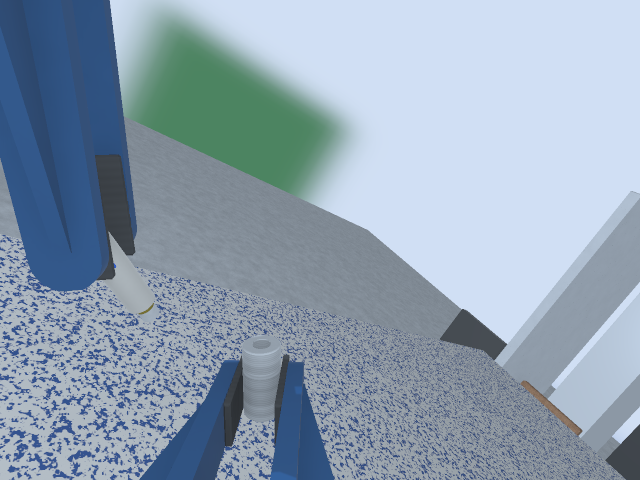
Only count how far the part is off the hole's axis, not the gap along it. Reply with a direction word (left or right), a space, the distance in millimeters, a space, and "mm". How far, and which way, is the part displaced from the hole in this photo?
left 30.0 mm

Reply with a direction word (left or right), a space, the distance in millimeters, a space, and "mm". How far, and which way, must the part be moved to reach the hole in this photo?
right 30.0 mm

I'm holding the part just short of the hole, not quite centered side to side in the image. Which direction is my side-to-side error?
Leftward.

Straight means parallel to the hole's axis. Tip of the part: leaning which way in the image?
Right

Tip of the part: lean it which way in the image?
Left

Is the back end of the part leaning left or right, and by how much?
Left, 19.8°

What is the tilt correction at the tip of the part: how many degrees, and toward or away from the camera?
21.1° toward the camera

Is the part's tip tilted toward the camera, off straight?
No.

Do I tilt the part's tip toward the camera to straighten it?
Yes.
